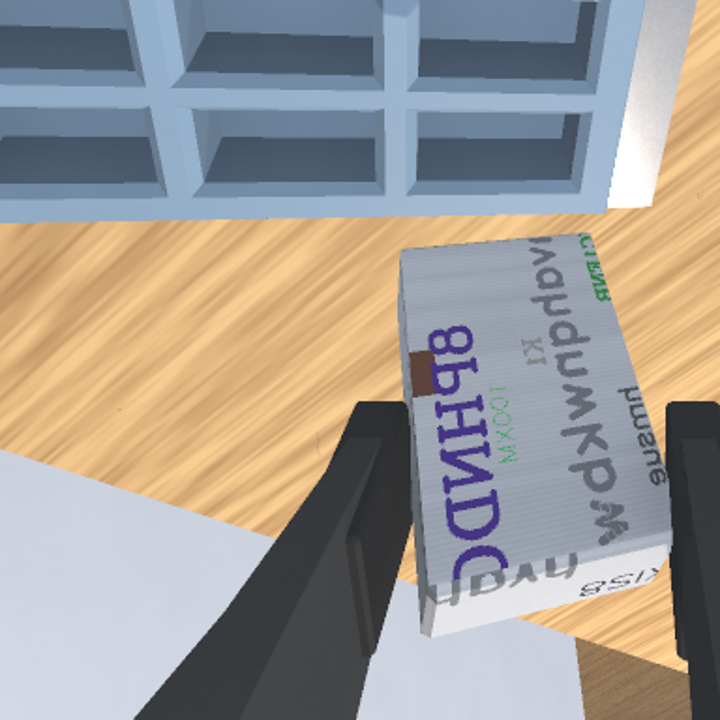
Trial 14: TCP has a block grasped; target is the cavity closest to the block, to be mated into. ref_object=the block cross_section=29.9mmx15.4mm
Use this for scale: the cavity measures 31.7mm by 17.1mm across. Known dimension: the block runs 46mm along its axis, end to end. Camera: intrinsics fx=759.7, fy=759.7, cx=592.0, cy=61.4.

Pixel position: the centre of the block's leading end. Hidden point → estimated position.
[492, 266]

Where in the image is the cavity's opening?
[498, 153]

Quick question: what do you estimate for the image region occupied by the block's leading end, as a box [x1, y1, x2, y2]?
[403, 232, 581, 300]

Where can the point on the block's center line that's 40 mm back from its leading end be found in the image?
[543, 533]

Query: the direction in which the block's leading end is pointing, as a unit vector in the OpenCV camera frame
[-0.25, -0.63, 0.74]

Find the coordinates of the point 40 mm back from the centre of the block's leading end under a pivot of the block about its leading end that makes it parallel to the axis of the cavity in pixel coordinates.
[511, 519]

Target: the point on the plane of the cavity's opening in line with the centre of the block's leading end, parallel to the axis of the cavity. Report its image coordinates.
[484, 148]

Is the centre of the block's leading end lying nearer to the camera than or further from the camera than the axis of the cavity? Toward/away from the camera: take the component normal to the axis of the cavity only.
nearer

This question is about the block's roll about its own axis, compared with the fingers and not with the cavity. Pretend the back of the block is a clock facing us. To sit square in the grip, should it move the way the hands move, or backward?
It should move backward, 12.7°.

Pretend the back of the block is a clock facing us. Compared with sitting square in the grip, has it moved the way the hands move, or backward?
It has moved the way the hands move, 12.7°.

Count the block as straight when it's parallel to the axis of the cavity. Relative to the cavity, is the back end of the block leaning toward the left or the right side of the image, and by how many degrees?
Toward the right side, 5.3 degrees

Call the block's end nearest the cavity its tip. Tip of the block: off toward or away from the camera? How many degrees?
Toward, 8.1°

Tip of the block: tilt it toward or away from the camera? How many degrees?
Away, 8.1°

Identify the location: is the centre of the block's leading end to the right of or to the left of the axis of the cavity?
left

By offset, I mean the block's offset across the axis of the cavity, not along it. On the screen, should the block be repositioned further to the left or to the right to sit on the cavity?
It should be repositioned further to the right.

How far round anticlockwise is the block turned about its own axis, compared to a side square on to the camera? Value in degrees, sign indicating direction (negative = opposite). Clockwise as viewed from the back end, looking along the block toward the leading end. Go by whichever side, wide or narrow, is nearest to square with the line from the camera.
-12.6

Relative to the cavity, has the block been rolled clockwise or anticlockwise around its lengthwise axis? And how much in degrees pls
clockwise, 1.7°

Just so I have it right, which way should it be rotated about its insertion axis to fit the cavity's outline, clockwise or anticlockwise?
Anticlockwise
